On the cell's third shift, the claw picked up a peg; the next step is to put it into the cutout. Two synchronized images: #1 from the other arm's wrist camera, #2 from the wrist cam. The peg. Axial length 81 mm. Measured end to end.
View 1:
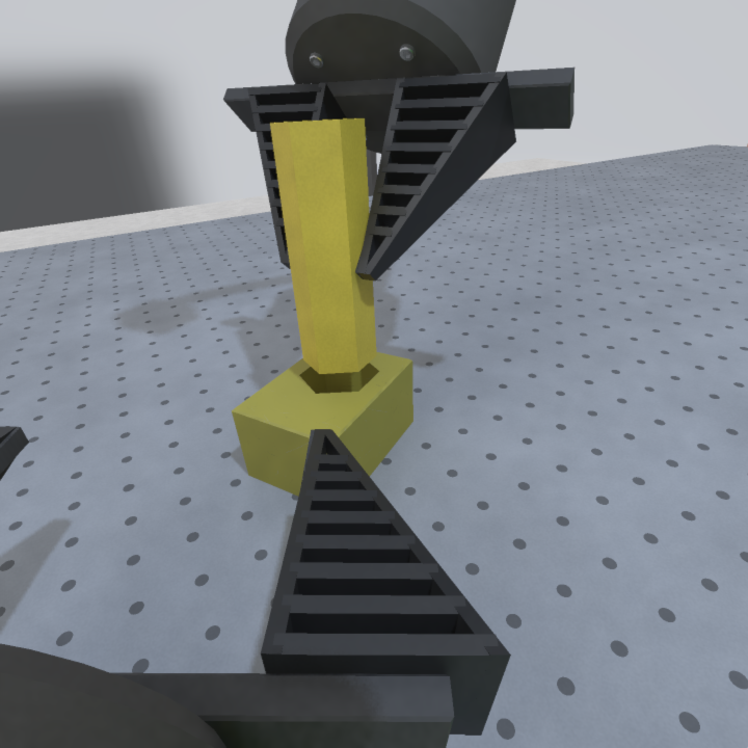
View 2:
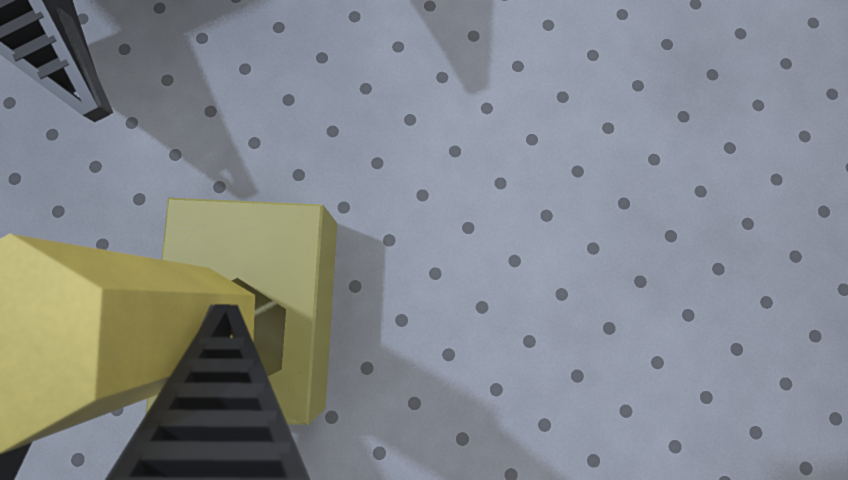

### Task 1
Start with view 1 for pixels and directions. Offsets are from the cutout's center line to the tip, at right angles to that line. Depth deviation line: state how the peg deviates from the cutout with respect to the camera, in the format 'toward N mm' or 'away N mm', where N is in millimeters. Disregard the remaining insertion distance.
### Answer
toward 6 mm
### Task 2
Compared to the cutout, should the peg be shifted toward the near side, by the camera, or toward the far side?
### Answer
Toward the far side, 6 mm.
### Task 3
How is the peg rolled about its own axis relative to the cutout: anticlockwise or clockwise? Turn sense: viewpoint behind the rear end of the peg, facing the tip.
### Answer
Anticlockwise
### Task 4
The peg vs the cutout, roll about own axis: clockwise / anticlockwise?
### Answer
Anticlockwise
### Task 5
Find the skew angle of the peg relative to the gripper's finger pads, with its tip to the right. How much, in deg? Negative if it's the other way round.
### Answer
1
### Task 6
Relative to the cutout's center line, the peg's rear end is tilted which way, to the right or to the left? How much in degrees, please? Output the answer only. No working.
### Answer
1° right
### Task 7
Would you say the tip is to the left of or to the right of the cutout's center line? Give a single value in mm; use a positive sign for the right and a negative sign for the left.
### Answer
1
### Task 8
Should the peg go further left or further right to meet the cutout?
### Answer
left
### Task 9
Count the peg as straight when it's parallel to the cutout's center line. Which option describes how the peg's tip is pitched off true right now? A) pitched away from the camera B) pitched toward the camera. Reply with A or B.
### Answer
B
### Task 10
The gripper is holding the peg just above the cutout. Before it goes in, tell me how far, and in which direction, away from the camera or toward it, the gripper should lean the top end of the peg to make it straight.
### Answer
2 degrees, toward the camera
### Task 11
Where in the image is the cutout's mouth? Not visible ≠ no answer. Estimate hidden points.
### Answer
(339, 373)
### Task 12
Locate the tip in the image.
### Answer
(340, 357)
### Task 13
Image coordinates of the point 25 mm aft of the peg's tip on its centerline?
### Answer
(334, 296)
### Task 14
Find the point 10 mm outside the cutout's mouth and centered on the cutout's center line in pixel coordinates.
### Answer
(337, 351)
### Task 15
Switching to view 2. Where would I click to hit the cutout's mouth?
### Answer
(232, 336)
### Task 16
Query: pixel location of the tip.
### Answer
(206, 322)
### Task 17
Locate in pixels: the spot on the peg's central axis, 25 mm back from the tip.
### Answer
(169, 325)
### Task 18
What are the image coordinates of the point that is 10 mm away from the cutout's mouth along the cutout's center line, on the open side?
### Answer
(221, 337)
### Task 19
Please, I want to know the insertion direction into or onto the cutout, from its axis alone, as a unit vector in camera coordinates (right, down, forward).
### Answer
[-0.02, 0.14, 0.99]
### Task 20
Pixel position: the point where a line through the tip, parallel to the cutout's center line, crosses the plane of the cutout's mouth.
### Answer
(219, 322)
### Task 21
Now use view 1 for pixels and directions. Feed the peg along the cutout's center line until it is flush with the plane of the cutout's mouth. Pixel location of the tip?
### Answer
(342, 380)
